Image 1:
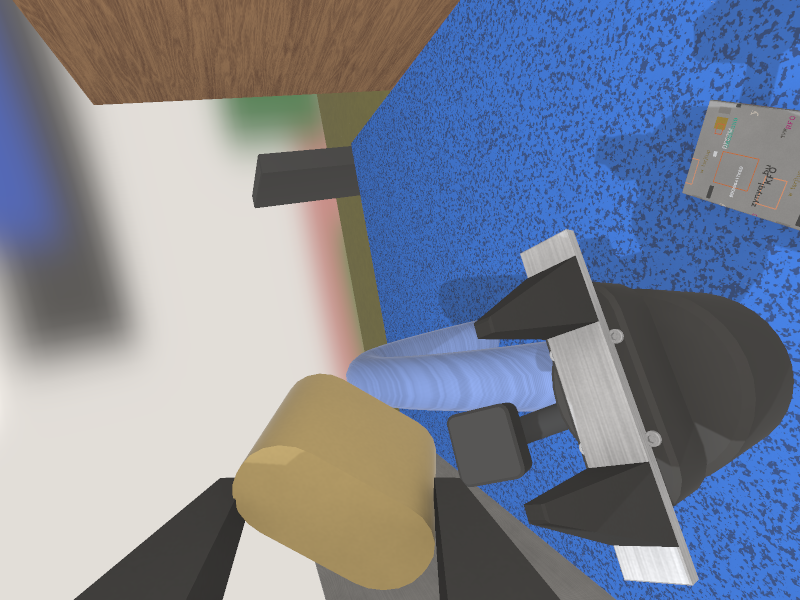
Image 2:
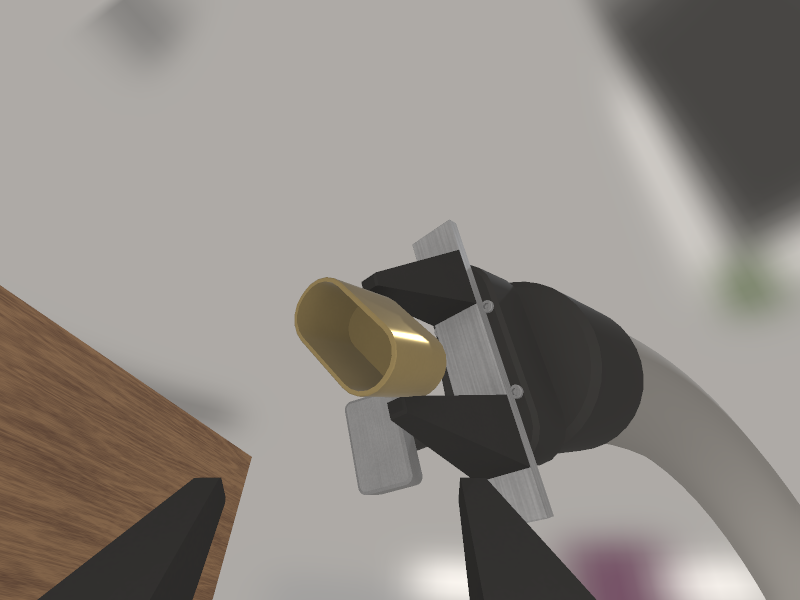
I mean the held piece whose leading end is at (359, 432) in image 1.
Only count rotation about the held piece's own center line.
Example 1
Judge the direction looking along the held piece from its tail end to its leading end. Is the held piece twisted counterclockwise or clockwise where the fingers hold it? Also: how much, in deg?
Clockwise, 31°
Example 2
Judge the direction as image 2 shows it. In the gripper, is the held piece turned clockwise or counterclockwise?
Counterclockwise
